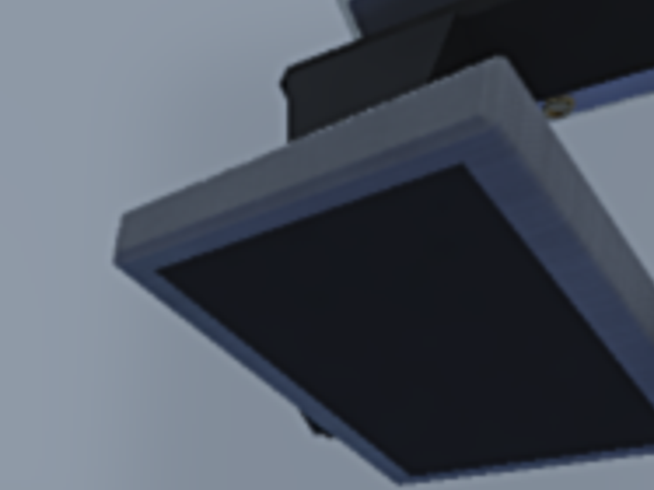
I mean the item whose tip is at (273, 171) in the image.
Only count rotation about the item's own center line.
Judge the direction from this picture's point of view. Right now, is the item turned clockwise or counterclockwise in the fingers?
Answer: counterclockwise
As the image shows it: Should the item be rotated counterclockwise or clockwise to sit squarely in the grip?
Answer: clockwise
